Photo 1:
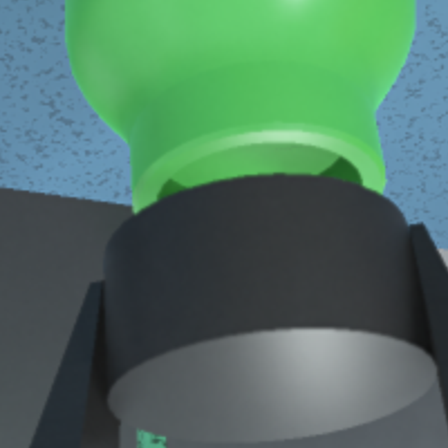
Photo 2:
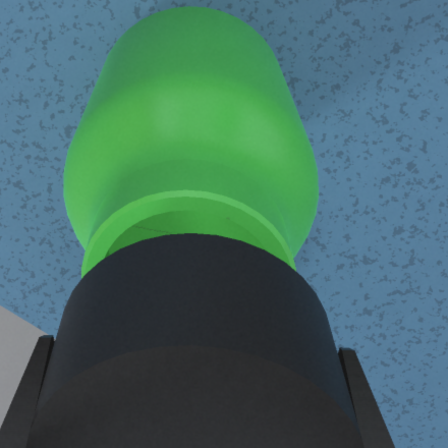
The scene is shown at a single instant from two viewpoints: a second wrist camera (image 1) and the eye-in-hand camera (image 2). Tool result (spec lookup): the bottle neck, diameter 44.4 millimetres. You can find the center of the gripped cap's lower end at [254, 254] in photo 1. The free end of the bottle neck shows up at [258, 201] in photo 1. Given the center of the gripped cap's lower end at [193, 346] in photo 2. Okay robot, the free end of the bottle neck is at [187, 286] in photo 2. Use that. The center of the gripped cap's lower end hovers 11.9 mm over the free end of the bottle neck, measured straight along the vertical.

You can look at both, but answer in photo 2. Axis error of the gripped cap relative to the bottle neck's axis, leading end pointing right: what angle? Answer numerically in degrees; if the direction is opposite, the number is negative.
0
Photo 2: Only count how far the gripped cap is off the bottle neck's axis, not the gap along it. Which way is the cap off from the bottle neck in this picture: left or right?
right
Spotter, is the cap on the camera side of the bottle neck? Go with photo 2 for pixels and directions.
No
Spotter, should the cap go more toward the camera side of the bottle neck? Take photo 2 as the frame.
Yes
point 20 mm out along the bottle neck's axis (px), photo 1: [270, 304]
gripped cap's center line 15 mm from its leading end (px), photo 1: [263, 336]
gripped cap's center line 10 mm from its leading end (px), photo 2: [193, 392]
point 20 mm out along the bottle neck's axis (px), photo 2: [186, 367]
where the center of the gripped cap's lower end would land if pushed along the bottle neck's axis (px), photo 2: [193, 300]
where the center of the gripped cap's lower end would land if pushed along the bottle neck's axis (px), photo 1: [247, 193]
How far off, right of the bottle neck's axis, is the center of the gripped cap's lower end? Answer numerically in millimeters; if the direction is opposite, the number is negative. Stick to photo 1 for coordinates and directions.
-1.7
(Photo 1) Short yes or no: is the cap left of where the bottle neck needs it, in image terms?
Yes
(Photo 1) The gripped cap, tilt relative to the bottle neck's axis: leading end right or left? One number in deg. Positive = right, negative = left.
0
